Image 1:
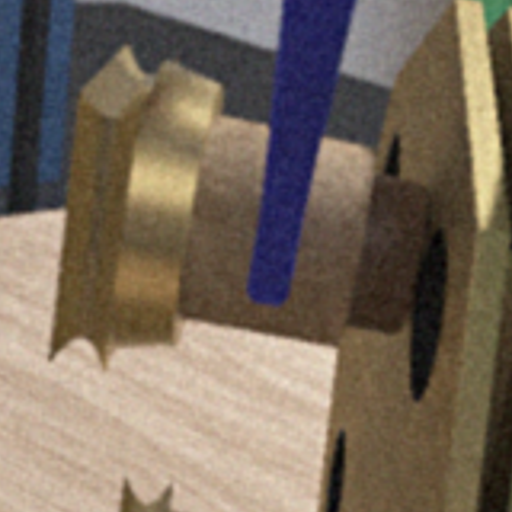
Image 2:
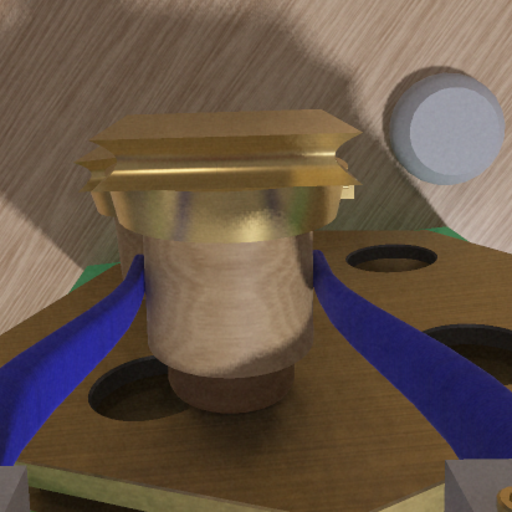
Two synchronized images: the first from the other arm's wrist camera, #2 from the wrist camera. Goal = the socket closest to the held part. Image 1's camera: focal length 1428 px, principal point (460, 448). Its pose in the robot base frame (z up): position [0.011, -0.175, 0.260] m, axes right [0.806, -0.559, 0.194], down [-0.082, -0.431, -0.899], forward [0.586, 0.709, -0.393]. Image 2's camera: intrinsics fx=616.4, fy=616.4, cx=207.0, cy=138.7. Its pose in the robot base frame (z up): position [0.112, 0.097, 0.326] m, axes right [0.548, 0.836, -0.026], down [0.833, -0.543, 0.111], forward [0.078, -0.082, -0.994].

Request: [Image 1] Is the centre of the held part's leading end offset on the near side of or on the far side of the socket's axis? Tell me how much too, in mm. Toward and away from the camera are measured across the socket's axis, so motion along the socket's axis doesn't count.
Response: Far side, 18.5 mm
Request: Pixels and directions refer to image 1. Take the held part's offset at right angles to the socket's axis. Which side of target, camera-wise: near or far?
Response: Far.
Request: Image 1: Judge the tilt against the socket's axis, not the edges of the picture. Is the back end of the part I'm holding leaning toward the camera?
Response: No.
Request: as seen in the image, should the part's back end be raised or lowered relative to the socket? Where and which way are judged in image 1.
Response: it should be lowered.
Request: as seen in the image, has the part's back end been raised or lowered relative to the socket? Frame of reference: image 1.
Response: it's been raised.
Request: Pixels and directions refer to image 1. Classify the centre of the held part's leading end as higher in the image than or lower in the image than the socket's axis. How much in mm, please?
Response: Higher, 10.3 mm
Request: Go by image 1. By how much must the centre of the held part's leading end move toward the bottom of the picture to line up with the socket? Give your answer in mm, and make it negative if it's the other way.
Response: +10.3
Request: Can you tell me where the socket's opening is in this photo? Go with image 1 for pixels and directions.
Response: (427, 315)
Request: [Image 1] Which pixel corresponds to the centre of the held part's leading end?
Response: (411, 260)
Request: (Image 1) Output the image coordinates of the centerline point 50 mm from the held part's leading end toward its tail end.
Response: (168, 211)
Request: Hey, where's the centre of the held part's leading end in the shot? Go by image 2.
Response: (231, 378)
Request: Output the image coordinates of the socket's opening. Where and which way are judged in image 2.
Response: (153, 384)
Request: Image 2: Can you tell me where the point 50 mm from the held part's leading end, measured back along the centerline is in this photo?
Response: (226, 186)
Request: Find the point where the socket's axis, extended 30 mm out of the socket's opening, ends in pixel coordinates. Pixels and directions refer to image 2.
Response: (138, 274)
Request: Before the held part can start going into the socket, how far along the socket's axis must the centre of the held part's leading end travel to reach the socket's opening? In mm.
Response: 1.5 mm
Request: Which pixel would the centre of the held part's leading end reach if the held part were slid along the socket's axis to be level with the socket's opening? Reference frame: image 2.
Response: (232, 384)
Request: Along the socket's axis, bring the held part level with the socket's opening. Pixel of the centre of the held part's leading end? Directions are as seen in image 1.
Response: (419, 261)
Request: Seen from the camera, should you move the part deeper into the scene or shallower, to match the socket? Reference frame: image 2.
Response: Deeper
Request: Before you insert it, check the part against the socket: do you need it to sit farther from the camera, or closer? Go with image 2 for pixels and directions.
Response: Farther
